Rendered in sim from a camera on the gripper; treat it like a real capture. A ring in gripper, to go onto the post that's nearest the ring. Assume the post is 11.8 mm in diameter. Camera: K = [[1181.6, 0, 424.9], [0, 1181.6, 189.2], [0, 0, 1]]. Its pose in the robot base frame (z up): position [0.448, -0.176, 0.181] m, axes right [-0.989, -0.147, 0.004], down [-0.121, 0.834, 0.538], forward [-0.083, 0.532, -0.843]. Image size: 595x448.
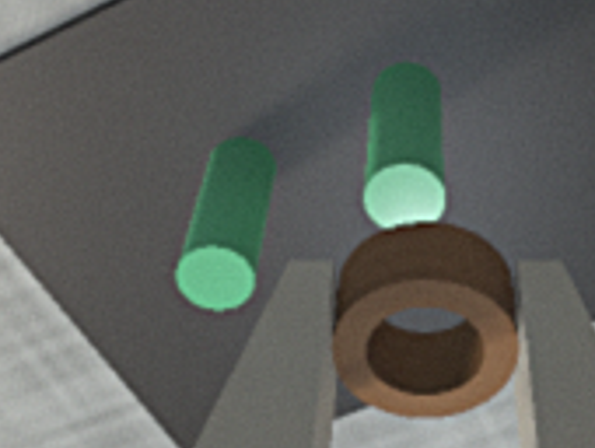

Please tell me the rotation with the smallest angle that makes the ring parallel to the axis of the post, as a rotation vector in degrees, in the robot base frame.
[3, 0, 0]

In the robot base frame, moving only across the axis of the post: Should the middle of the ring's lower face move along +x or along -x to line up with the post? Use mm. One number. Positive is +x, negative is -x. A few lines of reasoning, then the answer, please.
Move right ≈ -2.9 mm, along [-0.99, -0.14, 0.00]
Move farther from the camera ≈ -2.5 mm, along [-0.14, 0.99, 0.00]
x: -2.9 × -0.99 + -2.5 × -0.14 = 3.2 mm
=> 3.2

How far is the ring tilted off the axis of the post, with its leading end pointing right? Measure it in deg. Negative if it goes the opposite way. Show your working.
Leading end at (425, 289)
10 mm back along its center line: (425, 340)
If it were straight, that would be at (425, 338)
The difference has a component of 0.3 px left
At about 7.88 px/mm, that's 0.3 / 7.88 = 0.0 mm
Its tail end leans asin(0.0 / 10) = 0° that way
=> 0

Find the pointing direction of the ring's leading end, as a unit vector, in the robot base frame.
[0.00, -0.05, -1.00]

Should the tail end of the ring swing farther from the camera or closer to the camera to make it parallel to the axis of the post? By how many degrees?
3° closer

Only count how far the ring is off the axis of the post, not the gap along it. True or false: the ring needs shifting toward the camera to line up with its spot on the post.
True

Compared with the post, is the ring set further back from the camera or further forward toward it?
Further back

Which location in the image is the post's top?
(404, 199)

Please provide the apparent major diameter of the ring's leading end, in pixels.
176

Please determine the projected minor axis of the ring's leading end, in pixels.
135

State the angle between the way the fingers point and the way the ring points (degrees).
0

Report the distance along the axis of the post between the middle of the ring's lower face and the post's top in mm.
18.4 mm

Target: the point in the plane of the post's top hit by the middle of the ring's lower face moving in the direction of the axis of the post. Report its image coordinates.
(424, 213)

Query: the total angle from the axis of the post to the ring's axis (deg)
3
